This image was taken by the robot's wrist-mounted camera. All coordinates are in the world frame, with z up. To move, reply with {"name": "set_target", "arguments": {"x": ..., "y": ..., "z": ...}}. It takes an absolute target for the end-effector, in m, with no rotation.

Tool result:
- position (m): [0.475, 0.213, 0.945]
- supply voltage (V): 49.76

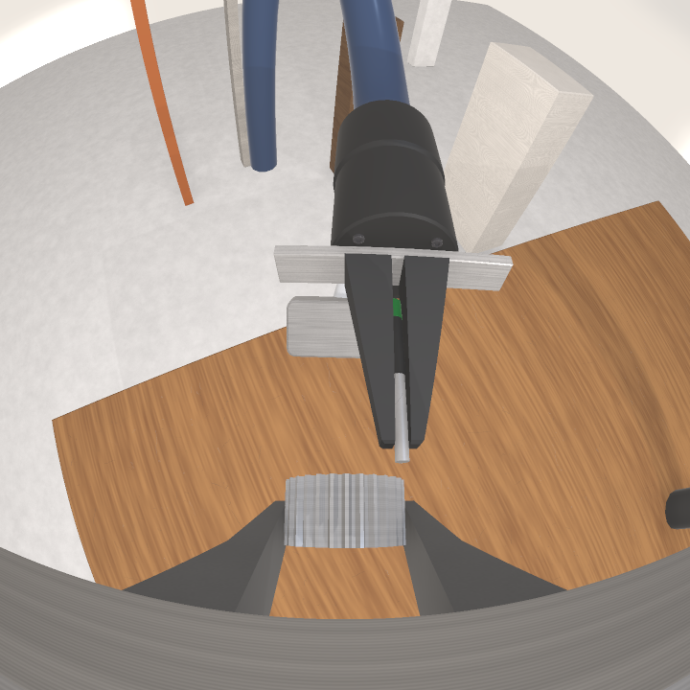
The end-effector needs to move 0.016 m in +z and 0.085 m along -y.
{"name": "set_target", "arguments": {"x": 0.475, "y": 0.128, "z": 0.961}}
